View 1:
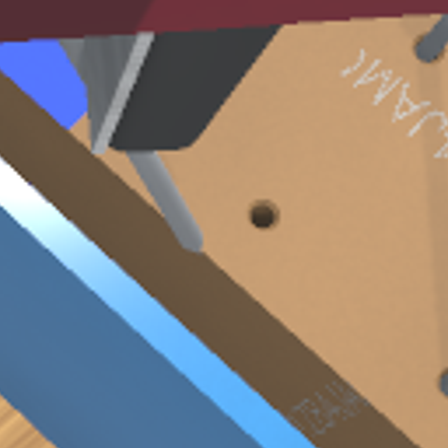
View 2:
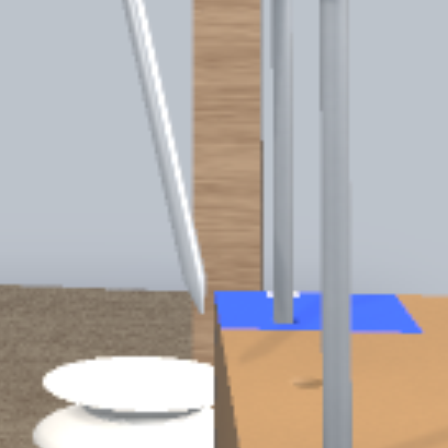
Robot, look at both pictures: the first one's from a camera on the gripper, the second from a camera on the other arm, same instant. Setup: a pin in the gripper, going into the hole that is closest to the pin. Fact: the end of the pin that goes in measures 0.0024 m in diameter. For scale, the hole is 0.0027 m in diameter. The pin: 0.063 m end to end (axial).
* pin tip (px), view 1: (199, 251)
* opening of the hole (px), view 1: (263, 215)
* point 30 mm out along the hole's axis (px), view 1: (350, 106)
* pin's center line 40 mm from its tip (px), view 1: (93, 71)
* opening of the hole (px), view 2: (305, 382)
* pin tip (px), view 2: (202, 314)
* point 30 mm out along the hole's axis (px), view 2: (303, 84)
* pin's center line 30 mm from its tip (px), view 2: (142, 44)
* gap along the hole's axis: 0.0062 m
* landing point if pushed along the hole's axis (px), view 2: (202, 375)
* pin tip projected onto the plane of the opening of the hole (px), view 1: (187, 268)
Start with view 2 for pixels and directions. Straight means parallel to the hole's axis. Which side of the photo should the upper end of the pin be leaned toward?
The right.
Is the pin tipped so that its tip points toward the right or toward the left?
Its tip points toward the right.
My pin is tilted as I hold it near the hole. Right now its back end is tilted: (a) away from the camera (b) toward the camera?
a
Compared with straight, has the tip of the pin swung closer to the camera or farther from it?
closer
